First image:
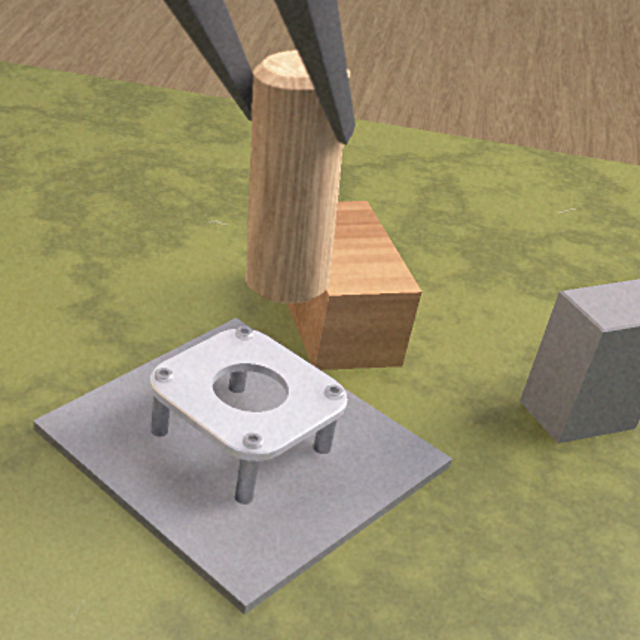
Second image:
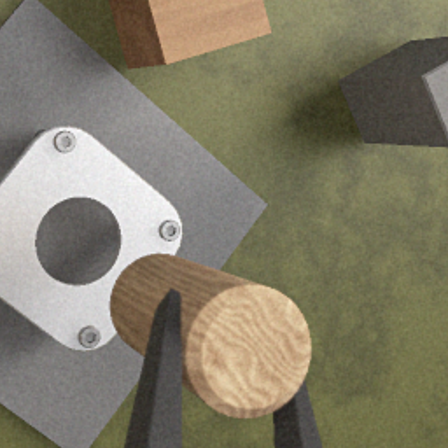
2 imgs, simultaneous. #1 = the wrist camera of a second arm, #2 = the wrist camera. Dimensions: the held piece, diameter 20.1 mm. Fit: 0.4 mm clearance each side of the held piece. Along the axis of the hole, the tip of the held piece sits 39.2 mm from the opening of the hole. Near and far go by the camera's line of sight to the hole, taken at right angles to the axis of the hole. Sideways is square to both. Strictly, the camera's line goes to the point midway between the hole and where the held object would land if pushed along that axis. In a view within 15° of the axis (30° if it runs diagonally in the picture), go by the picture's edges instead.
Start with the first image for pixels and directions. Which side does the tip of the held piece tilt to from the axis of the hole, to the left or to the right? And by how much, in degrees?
5 deg right
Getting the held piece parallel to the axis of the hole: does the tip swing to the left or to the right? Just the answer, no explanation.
Left
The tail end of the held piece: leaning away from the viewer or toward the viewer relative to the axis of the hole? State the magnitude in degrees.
2 deg away
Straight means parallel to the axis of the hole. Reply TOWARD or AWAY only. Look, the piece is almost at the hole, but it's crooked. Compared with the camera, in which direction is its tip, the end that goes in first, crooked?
TOWARD
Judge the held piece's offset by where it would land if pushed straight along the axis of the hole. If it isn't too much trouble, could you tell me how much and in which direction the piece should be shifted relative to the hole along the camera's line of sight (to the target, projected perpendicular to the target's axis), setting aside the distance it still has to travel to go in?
8 mm away from the camera
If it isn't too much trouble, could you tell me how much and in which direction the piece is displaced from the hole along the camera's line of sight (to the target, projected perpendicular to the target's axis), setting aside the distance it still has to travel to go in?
8 mm toward the camera
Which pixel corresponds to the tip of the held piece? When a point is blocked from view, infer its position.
[287, 285]
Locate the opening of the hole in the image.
[250, 387]
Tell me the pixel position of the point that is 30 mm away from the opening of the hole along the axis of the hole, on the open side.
[263, 296]
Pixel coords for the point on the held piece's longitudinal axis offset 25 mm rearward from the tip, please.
[293, 191]
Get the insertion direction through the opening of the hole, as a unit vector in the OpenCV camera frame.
[-0.03, 0.78, 0.63]
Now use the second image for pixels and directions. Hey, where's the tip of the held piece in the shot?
[156, 302]
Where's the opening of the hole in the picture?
[79, 241]
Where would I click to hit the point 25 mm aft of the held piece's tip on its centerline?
[193, 322]
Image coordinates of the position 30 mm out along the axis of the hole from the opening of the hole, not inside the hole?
[118, 258]
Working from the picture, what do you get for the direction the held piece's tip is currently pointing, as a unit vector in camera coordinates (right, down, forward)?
[-0.27, 0.01, 0.96]
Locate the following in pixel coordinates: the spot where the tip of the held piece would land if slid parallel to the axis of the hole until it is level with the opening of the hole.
[99, 273]
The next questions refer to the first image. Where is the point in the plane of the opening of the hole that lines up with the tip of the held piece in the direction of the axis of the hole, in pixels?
[266, 408]
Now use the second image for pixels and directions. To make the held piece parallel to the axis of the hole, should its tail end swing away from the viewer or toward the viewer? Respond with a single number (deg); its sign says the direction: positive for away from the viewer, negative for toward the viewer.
5
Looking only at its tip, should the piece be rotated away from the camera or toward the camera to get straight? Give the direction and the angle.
Toward the camera, 5°
